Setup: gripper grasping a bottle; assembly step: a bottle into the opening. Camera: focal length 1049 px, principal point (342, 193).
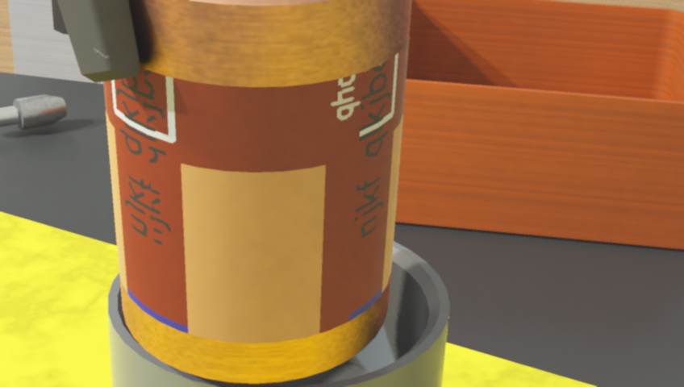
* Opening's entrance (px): (280, 292)
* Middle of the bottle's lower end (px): (256, 304)
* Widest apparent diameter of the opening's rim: 301 px
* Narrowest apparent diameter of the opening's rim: 153 px
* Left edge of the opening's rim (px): (129, 291)
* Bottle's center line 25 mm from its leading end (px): (256, 188)
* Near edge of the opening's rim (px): (280, 379)
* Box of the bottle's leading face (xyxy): [134, 239, 376, 383]
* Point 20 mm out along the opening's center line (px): (282, 200)
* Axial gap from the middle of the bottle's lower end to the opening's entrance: 3.3 mm
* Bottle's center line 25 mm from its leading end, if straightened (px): (257, 181)
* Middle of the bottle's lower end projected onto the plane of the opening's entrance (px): (256, 319)

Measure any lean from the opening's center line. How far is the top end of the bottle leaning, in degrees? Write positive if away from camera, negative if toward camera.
-5.7°

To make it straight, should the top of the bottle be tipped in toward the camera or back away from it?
It should be tipped 5.7 degrees back away from the camera.

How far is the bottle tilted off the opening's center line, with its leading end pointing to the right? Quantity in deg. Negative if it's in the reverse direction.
0.4

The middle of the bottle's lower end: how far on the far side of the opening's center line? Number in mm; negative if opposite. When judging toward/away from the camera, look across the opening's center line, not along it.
-10.1

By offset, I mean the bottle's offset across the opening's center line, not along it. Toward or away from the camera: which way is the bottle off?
Toward the camera
